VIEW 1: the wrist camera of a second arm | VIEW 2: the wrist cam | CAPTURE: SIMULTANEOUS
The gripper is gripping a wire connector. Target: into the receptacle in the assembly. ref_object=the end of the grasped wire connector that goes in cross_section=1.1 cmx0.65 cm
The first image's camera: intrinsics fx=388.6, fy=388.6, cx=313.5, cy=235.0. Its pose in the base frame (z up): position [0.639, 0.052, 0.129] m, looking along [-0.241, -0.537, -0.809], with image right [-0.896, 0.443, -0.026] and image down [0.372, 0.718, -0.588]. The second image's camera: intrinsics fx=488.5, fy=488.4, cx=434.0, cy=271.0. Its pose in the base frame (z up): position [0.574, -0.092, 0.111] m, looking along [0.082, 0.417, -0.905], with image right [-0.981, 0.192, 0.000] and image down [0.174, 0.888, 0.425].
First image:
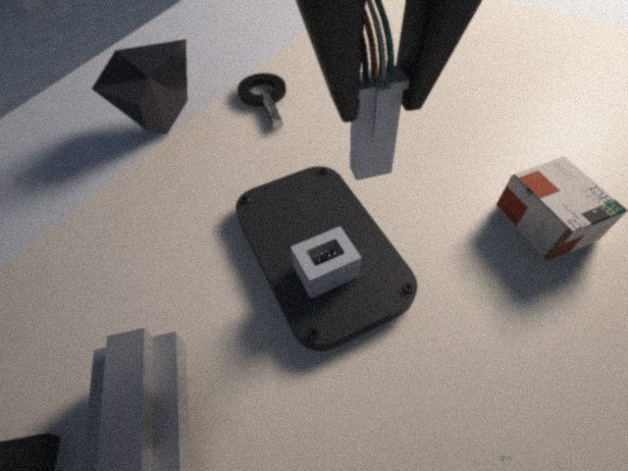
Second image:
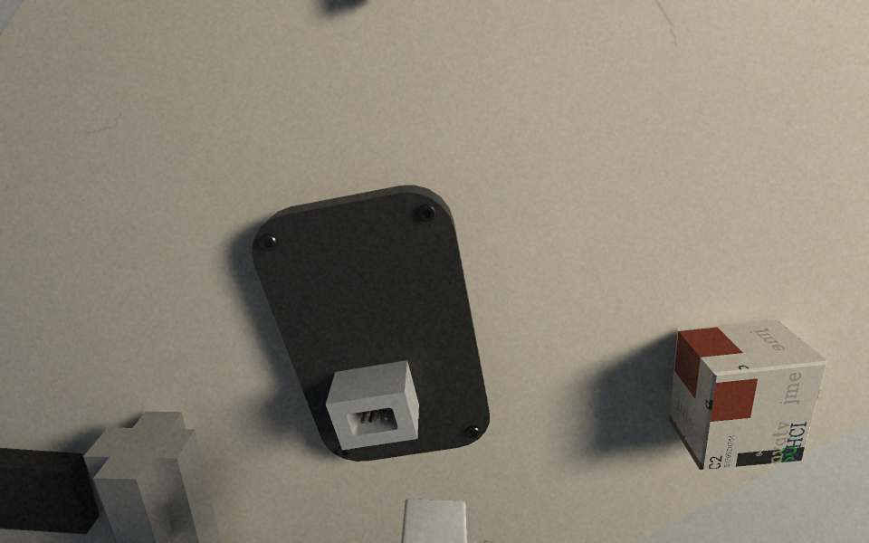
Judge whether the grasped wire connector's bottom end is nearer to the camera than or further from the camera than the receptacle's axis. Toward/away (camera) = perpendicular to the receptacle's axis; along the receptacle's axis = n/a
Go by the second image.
Nearer
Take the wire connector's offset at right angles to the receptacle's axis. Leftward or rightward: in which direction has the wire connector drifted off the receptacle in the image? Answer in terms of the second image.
Rightward
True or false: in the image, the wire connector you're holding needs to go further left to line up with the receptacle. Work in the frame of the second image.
True
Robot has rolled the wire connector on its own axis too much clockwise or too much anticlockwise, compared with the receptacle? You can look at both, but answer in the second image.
clockwise
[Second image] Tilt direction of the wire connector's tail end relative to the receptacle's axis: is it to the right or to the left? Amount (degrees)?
2° left
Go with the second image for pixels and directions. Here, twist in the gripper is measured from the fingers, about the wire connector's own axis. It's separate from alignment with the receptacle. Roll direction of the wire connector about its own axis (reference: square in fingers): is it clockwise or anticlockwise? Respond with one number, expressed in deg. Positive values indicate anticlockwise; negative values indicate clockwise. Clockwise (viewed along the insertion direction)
0
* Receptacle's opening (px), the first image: [325, 252]
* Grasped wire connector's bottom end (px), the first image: [370, 169]
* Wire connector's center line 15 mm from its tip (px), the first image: [373, 127]
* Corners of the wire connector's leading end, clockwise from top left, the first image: [349, 166], [384, 158], [392, 173], [355, 181]
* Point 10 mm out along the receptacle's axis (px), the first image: [325, 234]
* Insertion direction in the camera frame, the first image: [0.03, 0.59, 0.81]
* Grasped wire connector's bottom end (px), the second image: [434, 511]
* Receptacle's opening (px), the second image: [372, 421]
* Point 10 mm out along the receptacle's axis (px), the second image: [367, 453]
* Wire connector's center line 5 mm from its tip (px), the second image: [434, 535]
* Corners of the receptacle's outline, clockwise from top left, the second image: [345, 414], [392, 407], [398, 429], [353, 436]
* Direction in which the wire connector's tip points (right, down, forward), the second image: [0.03, -0.40, 0.91]
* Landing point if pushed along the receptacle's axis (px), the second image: [434, 404]
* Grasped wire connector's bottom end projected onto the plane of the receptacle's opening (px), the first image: [362, 230]
